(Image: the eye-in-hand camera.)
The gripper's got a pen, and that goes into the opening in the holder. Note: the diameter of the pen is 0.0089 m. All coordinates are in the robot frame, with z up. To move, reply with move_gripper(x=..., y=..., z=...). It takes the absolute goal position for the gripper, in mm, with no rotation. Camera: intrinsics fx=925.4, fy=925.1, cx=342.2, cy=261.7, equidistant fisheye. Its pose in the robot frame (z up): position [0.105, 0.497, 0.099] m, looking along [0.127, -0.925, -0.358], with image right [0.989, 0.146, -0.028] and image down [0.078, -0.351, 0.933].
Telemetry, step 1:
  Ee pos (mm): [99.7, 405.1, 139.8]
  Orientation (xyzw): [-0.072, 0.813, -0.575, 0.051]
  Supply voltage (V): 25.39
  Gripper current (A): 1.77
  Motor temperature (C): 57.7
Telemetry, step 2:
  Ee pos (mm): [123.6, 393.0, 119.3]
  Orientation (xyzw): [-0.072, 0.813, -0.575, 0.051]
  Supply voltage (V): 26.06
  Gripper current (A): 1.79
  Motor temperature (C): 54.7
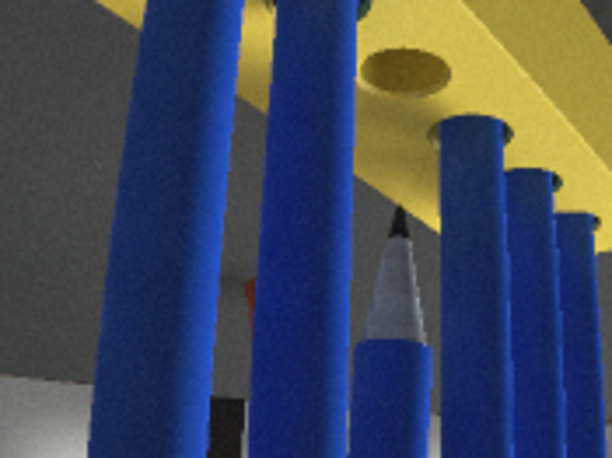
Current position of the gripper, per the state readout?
[123.6, 393.0, 119.3]
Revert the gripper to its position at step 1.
move_gripper(x=99.7, y=405.1, z=139.8)
